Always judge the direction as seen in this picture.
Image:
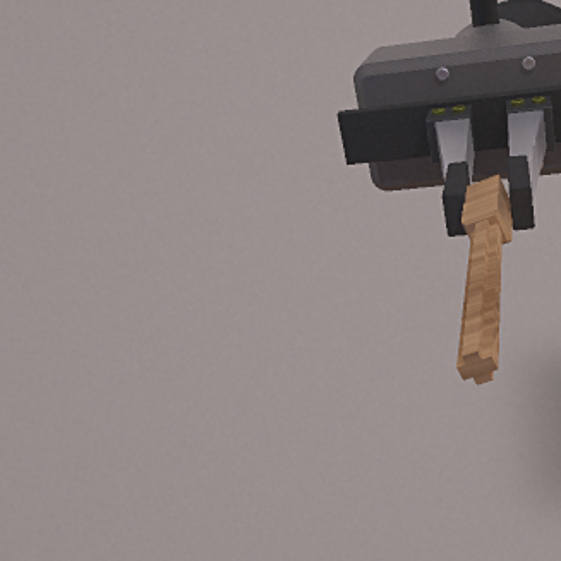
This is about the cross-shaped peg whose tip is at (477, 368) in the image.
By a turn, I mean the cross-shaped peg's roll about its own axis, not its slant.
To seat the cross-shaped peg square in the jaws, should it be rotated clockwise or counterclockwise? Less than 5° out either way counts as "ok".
clockwise

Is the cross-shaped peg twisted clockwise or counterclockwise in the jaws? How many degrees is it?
counterclockwise, 17°
